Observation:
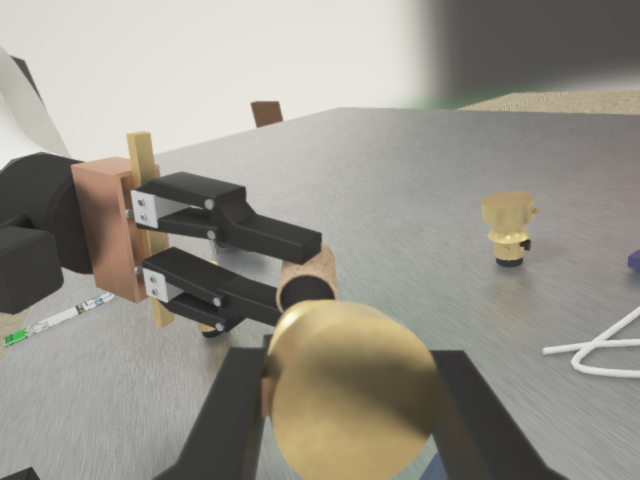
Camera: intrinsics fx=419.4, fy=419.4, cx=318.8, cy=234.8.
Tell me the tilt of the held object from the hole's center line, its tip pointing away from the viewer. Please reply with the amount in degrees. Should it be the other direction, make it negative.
19
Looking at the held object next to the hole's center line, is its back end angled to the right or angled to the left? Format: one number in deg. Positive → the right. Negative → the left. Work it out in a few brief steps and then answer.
Tip at (305, 329)
50 mm back along its center line: (349, 389)
If it were straight, that would be at (300, 449)
The difference has a component of 46.2 px to the right
At about 4.08 px/mm, that's 46.2 / 4.08 = 11.3 mm
Its back end leans asin(11.3 / 50) = 13° that way, so its tip points to the left
Answer: 13
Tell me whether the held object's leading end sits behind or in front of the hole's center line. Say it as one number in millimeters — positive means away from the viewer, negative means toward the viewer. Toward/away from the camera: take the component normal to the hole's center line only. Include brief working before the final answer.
Tip at (305, 329), hole at (307, 299)
Gap along the axis ≈ 29.7 mm
Pushed straight in, it lands at (307, 288)
Its miss has a component of 11.7 px toward the viewer
Scale that way ≈ 2.04 px/mm
Offset = 11.7 / 2.04 = 5.7 mm
Answer: -5.7
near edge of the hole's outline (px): (308, 276)
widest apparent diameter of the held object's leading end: 58 px
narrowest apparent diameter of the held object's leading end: 54 px
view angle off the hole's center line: 31 deg
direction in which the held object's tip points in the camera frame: [-0.25, -0.07, 0.97]
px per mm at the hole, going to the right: 2.3
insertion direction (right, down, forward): [0.00, -0.38, 0.92]
